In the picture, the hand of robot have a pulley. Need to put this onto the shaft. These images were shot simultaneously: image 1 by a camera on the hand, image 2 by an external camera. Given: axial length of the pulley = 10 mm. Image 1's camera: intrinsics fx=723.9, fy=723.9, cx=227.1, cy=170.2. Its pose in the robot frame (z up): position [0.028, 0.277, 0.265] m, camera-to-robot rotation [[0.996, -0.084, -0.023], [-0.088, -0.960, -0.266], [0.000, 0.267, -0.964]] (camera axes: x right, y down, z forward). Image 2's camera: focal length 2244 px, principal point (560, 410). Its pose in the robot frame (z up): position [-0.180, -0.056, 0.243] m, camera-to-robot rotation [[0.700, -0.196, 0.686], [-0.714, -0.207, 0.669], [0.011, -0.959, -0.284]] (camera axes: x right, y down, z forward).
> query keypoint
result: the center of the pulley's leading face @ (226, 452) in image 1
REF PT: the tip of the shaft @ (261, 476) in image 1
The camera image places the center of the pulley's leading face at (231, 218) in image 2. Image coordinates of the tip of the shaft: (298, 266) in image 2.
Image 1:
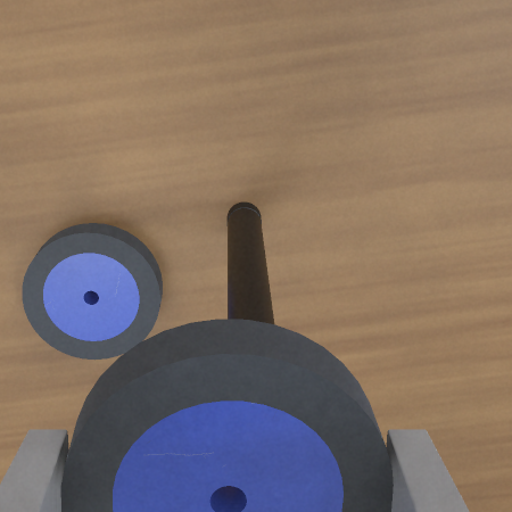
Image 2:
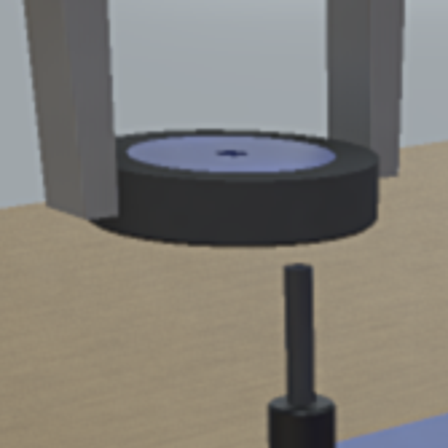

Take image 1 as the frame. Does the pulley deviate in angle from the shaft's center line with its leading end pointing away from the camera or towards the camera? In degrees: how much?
1° towards
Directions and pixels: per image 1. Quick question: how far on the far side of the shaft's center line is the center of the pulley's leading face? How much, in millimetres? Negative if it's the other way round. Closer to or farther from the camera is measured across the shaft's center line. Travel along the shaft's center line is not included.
-9
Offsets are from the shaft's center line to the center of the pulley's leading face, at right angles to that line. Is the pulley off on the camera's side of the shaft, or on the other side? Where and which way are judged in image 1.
the camera's side
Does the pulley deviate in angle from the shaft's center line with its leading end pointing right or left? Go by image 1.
left
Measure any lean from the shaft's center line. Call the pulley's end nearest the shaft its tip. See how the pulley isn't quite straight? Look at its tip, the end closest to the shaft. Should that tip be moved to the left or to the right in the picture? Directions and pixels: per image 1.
Right
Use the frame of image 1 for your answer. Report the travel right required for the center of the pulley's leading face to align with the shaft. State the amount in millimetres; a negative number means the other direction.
5
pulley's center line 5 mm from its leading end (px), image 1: (227, 476)
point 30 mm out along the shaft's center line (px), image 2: (293, 64)
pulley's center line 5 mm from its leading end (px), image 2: (231, 185)
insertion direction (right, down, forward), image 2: [-0.01, 0.96, 0.28]
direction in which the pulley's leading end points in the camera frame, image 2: [-0.05, 0.96, 0.28]
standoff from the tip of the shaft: 7 mm
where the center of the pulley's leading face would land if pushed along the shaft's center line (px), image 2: (232, 260)
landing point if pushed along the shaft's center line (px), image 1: (226, 425)
